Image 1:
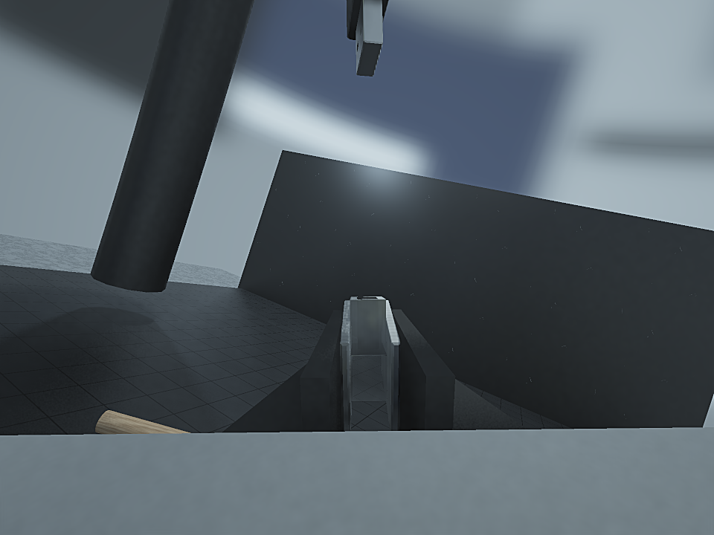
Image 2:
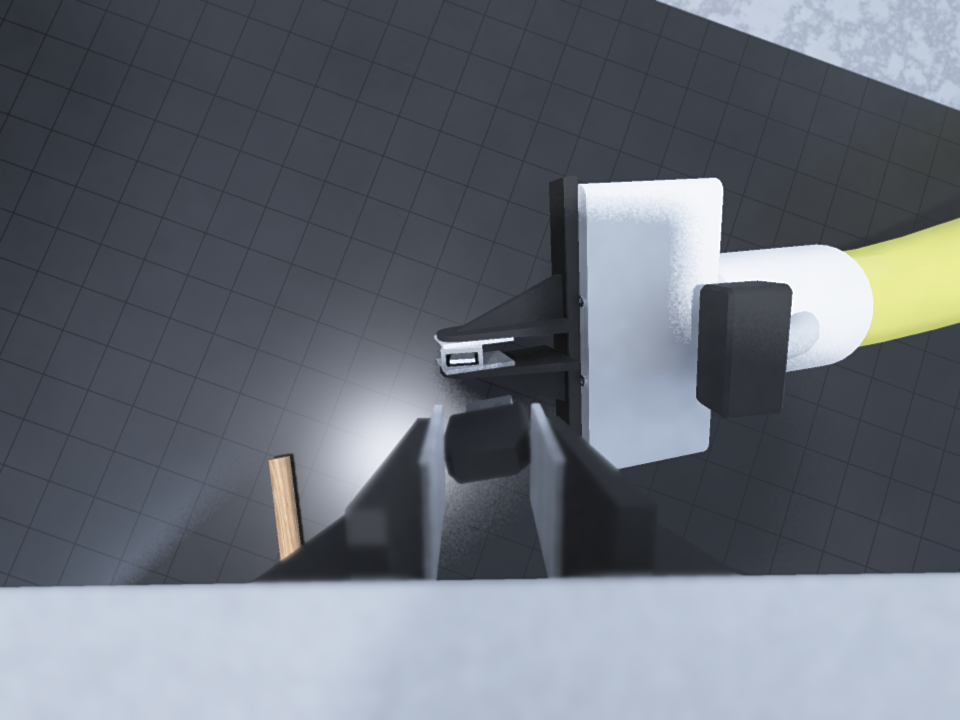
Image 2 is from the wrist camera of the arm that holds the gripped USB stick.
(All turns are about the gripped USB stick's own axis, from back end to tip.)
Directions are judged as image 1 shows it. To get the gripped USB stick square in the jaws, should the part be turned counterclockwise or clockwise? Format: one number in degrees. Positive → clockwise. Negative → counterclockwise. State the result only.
-12
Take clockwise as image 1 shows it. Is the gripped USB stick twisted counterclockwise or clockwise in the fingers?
clockwise
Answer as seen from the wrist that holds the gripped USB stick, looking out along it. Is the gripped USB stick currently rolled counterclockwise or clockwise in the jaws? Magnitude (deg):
12° counterclockwise
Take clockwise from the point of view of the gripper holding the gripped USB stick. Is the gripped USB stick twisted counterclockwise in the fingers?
yes
